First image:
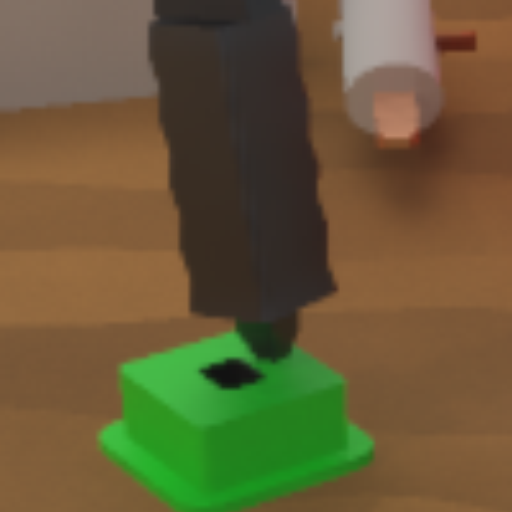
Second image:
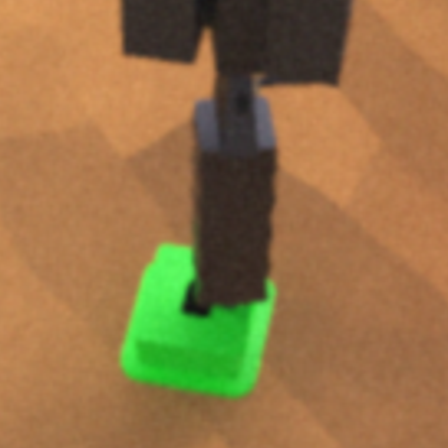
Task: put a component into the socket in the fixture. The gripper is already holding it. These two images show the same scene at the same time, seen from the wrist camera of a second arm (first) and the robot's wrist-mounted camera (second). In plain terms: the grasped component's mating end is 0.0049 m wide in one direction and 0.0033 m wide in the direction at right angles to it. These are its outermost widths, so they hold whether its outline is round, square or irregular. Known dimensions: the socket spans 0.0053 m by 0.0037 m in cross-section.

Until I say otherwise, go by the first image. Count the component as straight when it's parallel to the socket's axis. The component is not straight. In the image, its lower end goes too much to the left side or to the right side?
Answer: right
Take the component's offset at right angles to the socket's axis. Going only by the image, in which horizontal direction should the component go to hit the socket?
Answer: Leftward
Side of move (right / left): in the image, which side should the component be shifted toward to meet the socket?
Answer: Left
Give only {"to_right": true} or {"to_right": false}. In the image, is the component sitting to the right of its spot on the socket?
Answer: {"to_right": true}
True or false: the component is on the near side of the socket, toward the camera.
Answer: False
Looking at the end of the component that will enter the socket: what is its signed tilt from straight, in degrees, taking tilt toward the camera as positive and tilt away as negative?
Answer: 7°
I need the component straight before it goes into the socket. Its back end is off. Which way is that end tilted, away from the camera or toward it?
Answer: Away from the camera.
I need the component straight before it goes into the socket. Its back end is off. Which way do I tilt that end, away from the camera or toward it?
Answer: Toward the camera.
